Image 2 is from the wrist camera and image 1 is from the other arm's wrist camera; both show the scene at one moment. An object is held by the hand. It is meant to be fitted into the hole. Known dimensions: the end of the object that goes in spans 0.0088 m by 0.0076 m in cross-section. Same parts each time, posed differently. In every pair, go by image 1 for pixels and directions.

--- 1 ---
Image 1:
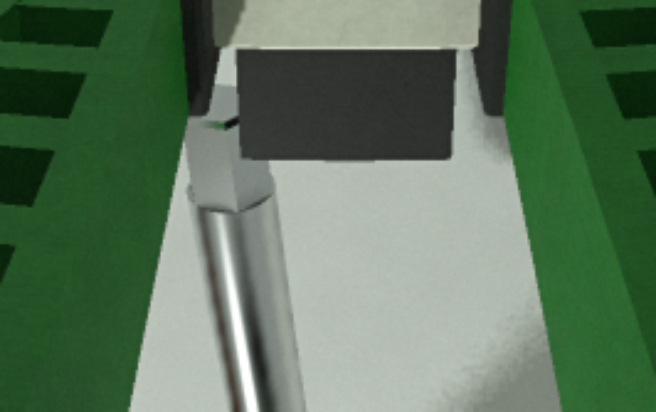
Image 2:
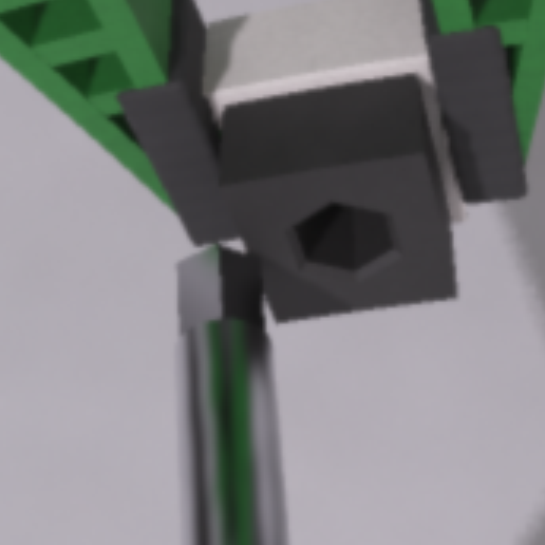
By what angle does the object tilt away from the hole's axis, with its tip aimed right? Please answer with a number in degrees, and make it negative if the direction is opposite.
-4

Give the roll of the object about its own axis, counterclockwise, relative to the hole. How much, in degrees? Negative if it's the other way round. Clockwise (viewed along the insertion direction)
-14

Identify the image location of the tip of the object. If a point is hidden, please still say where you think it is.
[218, 102]

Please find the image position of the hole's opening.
[346, 104]

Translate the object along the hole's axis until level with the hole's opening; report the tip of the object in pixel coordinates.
[218, 98]

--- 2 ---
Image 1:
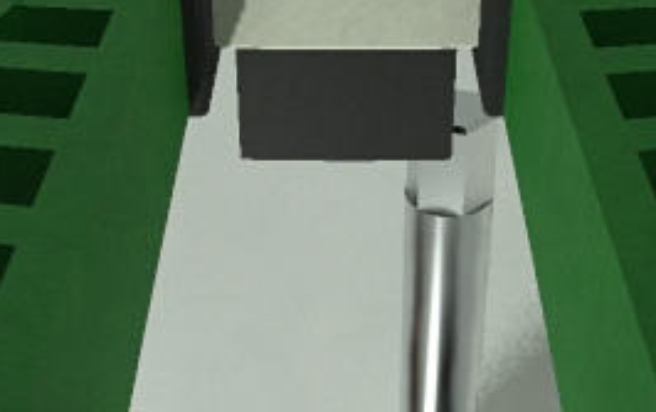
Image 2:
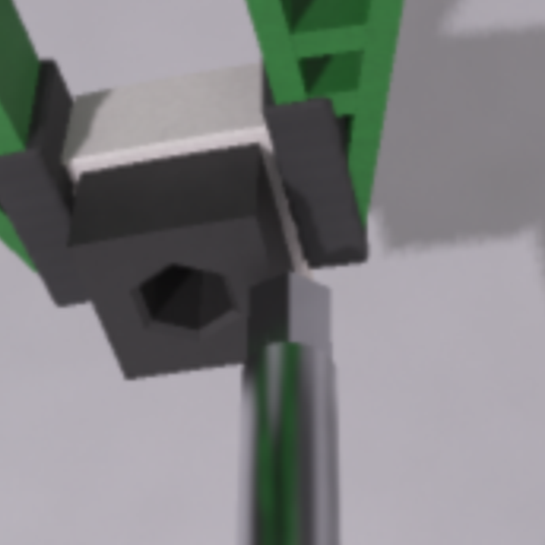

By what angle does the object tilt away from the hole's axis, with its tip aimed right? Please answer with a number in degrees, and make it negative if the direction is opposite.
-1

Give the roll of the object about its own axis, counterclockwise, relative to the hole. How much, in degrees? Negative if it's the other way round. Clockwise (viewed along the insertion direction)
-11

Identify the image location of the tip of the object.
[452, 106]

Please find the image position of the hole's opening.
[346, 104]

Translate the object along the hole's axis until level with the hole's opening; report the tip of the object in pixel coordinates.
[453, 99]

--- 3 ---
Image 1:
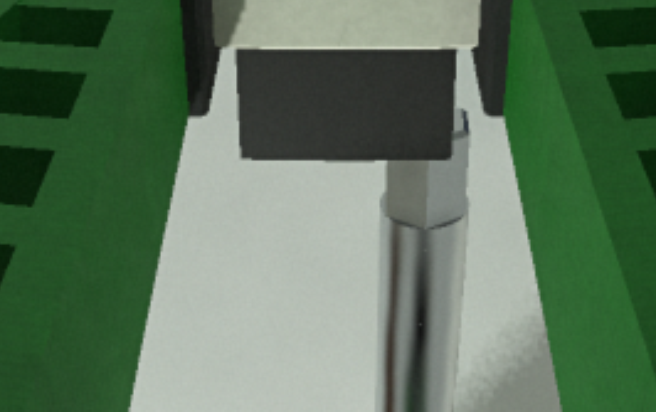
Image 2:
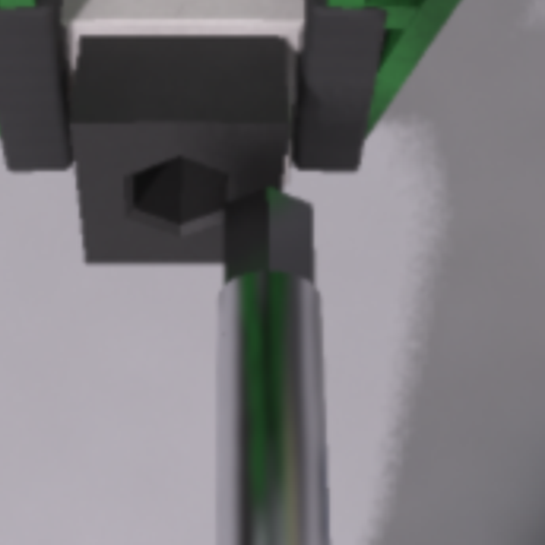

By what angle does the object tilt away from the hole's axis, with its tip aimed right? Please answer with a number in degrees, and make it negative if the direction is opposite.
0

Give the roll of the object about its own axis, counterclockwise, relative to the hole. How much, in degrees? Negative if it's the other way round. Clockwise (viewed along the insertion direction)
2

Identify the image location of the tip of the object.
[428, 118]

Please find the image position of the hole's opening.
[346, 104]

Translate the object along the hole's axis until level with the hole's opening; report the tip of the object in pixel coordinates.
[428, 102]

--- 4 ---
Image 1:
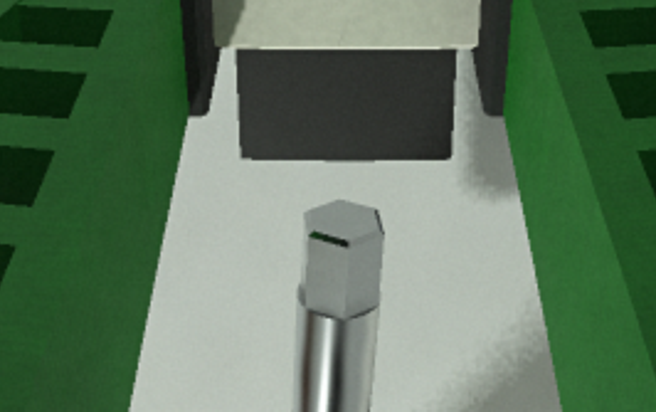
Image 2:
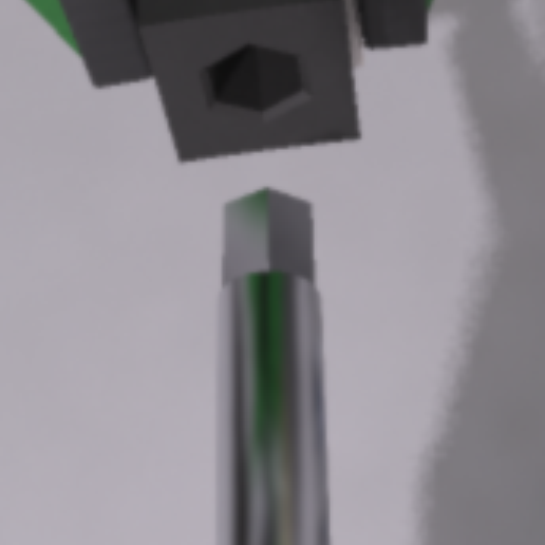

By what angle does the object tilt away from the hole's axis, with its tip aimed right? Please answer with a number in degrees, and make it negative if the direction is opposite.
3

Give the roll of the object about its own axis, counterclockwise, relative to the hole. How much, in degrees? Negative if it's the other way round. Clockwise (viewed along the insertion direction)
-7

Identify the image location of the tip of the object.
[344, 219]

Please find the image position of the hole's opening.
[346, 104]

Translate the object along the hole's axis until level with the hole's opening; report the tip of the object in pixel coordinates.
[344, 94]

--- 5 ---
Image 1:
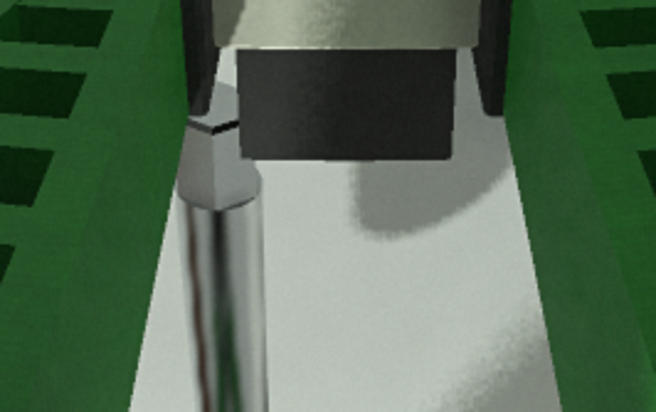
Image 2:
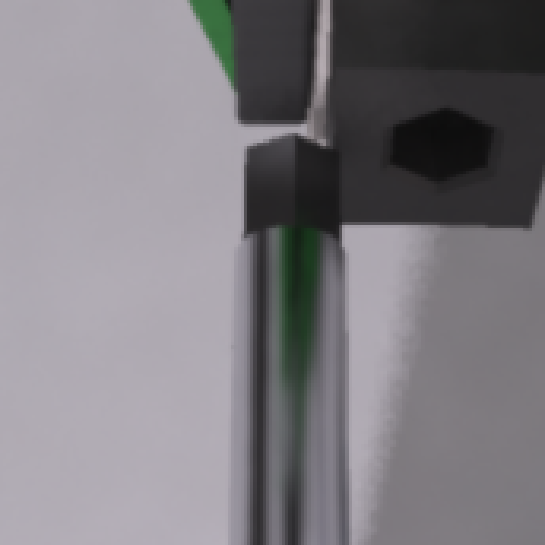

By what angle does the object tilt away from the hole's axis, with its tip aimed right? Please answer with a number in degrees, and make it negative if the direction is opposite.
1

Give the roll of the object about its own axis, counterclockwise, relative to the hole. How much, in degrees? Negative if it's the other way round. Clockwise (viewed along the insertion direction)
-4

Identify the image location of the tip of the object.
[214, 103]

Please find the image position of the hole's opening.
[346, 104]

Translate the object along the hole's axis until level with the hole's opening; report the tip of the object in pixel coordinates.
[214, 98]

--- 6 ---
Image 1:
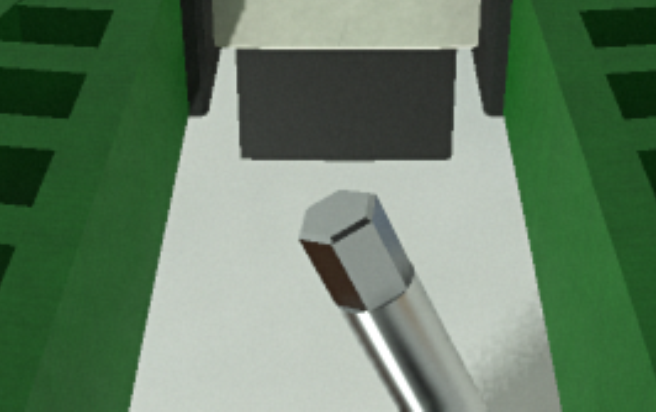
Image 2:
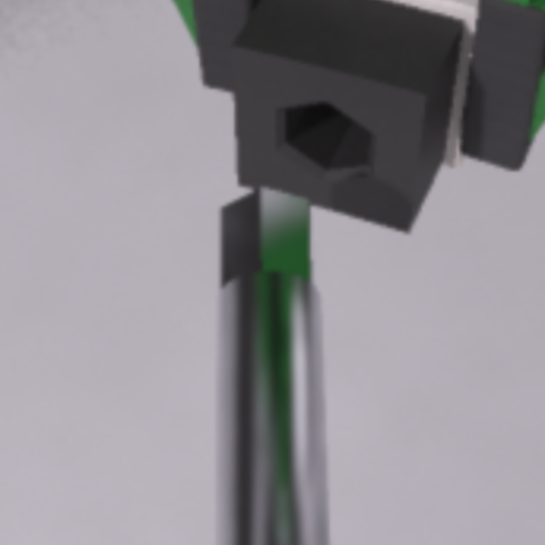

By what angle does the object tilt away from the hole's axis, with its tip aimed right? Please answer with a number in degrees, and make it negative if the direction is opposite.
-22

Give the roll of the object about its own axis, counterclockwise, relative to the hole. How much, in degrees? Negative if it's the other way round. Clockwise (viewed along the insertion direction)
7

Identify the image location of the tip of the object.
[335, 212]

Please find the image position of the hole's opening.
[346, 104]

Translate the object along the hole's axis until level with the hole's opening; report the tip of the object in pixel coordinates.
[334, 111]
